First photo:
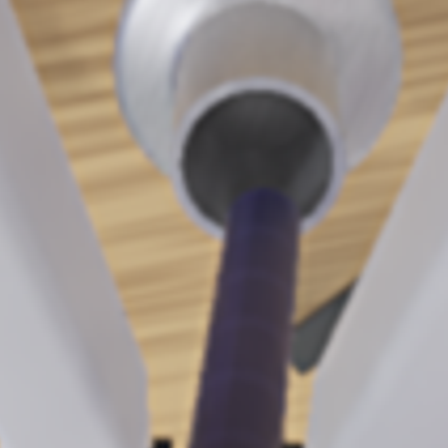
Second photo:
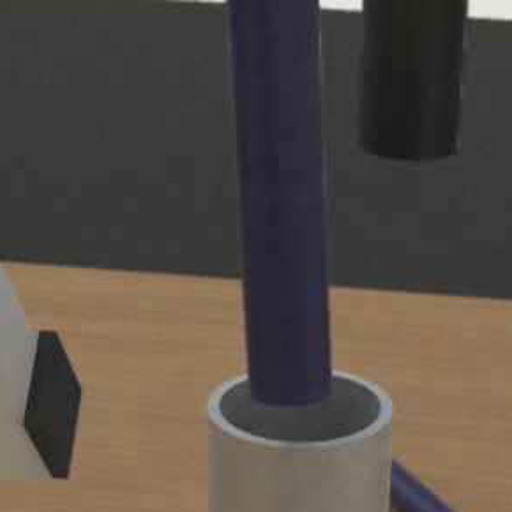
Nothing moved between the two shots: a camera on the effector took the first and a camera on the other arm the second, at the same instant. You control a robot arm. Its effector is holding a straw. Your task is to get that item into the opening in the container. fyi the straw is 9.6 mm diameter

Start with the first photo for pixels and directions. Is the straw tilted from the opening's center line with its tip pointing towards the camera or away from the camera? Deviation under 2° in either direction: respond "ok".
ok
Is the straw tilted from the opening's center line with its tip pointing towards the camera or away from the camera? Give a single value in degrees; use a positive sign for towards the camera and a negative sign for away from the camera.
-0.2
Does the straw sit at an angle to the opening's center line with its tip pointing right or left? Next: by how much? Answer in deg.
3.2° right
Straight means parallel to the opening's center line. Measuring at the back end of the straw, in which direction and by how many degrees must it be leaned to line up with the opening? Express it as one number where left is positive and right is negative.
-3.2°
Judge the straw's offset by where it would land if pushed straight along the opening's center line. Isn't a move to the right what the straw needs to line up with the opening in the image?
No
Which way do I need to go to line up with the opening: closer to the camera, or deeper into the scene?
Closer to the camera.
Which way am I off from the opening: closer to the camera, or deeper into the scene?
Deeper into the scene.
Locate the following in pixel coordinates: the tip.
(263, 224)
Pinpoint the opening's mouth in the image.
(257, 164)
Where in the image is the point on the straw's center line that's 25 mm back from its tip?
(252, 313)
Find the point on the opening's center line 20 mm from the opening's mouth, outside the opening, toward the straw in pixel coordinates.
(257, 230)
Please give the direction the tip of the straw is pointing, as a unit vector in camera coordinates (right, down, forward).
[0.11, -0.55, 0.83]
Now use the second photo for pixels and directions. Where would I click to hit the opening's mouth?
(300, 405)
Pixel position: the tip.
(290, 389)
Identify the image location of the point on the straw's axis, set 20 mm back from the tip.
(282, 221)
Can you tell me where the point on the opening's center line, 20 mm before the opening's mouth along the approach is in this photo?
(302, 247)
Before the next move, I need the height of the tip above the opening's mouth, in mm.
4.8
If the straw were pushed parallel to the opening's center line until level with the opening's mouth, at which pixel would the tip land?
(289, 427)
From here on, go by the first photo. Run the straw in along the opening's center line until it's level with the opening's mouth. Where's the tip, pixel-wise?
(263, 209)
